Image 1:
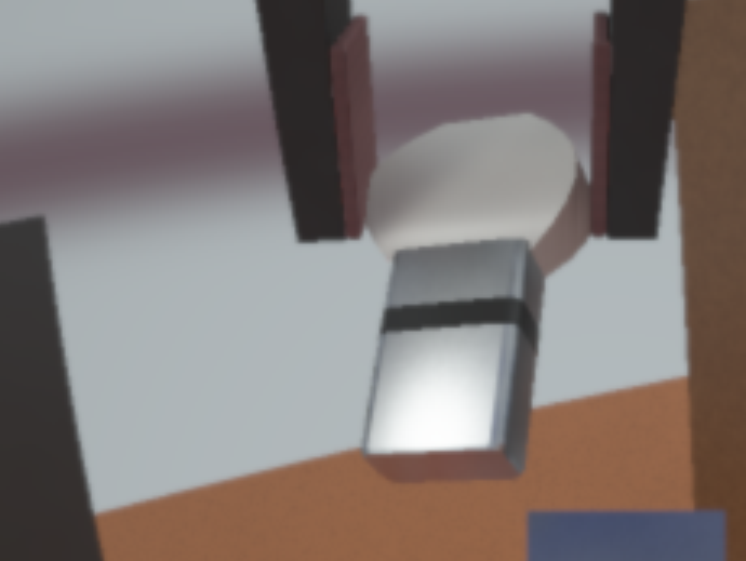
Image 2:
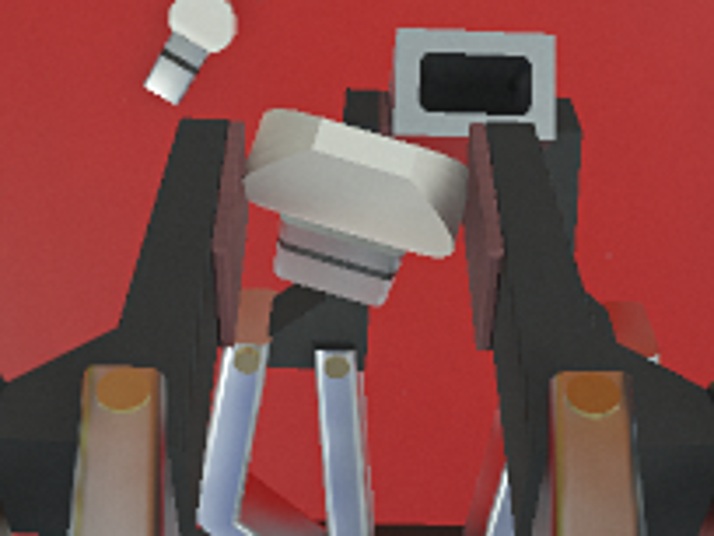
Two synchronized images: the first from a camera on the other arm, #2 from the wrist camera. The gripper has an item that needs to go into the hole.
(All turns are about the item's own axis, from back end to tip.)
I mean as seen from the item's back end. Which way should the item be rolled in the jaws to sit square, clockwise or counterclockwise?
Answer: counterclockwise

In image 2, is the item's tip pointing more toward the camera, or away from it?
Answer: away

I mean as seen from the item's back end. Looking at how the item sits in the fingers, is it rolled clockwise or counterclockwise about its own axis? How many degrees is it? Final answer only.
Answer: 15.6° clockwise

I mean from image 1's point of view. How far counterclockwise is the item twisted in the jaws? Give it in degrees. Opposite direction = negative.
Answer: 15.6
